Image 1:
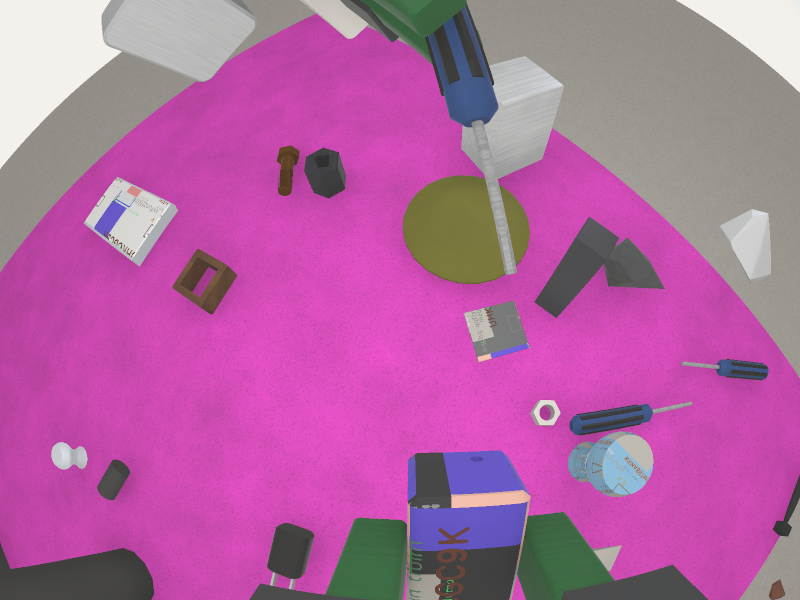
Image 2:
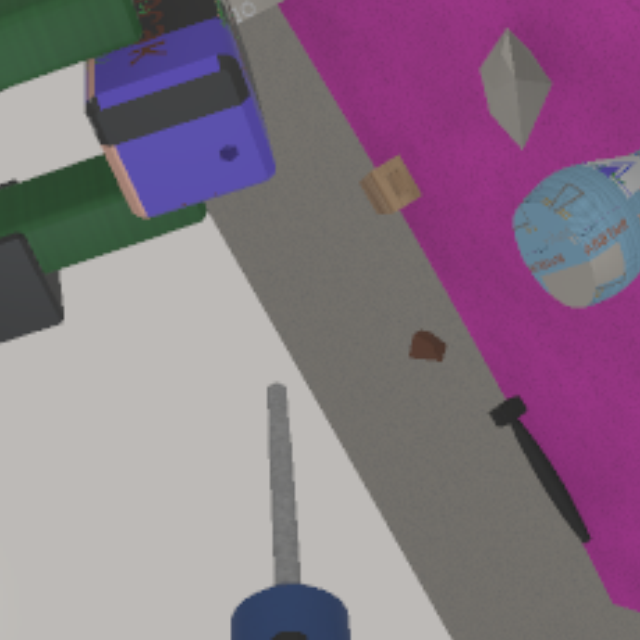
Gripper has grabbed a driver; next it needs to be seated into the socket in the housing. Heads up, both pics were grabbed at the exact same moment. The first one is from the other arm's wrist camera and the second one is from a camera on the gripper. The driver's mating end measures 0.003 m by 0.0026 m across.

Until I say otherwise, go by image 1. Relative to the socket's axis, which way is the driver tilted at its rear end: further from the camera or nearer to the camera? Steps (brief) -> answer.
If it were straight, the driver would be seen about 92° from end-on
It's seen about 86° from end-on
Its rear end leans 92 - 86 = 6° nearer to the camera, so its leading end points further from the camera
Answer: nearer
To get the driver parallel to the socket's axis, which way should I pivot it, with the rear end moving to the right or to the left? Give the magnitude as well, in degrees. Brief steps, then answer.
Leading end at [511, 273]
50 mm back along its center line: [466, 86]
If it were straight, that would be at [501, 89]
The difference has a component of 34.0 px to the left
At about 3.77 px/mm, that's 34.0 / 3.77 = 9.0 mm
Its rear end leans asin(9.0 / 50) = 10° that way, so its leading end points to the right
Answer: right, 10°
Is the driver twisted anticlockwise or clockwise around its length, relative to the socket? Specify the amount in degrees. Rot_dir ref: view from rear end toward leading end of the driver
Hard to tell from this view: somewhere between 26° clockwise and 12° anticlockwise. I'd look again from closer, or from another side.
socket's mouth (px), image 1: [476, 459]
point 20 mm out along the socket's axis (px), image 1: [480, 387]
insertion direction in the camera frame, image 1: [0.00, 1.00, 0.04]
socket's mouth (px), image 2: [228, 153]
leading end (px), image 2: [276, 389]
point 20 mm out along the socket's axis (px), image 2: [242, 226]
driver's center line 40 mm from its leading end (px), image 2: [288, 607]
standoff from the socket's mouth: 48.3 mm
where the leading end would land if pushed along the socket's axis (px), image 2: [238, 184]
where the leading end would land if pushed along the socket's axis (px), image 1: [503, 458]
